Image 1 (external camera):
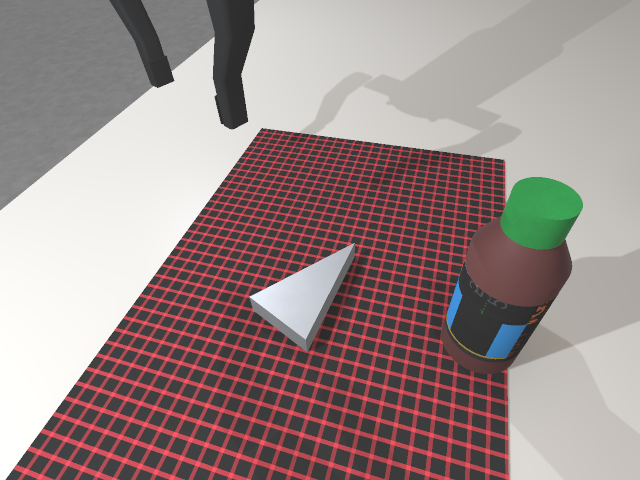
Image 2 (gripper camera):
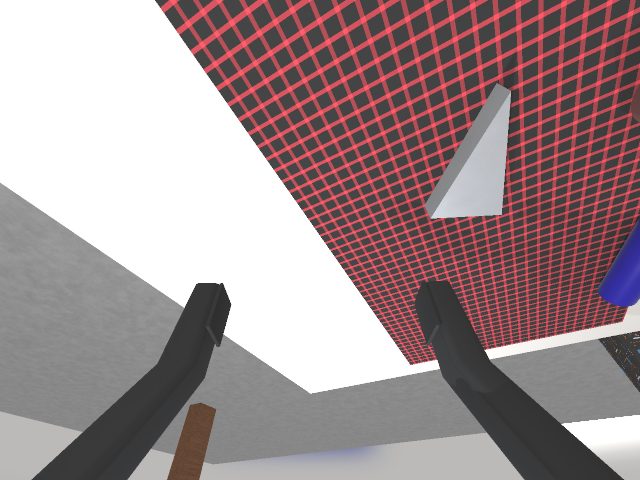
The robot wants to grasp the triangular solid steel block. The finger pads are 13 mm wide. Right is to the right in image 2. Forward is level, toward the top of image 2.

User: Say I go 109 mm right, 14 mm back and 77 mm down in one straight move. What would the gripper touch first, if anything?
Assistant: Nothing
